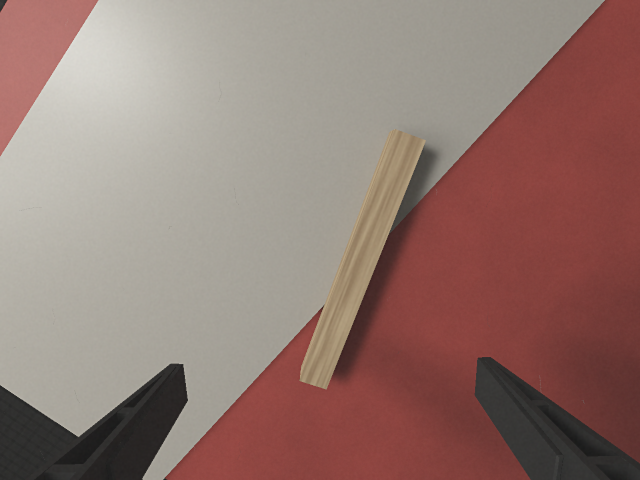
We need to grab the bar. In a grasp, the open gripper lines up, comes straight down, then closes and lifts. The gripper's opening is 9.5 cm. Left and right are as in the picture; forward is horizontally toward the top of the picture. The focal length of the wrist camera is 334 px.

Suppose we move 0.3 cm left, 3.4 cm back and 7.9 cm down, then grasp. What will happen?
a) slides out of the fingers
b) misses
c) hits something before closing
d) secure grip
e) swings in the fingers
b
